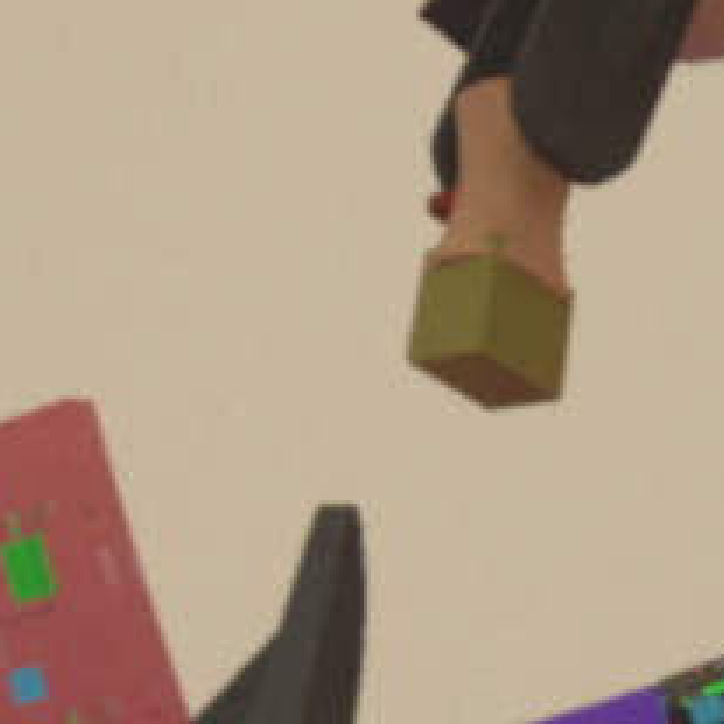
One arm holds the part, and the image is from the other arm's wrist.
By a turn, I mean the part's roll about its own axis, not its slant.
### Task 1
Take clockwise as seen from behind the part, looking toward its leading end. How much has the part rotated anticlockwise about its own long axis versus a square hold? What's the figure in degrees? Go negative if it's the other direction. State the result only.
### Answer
+16.8
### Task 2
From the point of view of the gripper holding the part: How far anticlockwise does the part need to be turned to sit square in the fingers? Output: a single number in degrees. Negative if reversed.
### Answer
-16.8
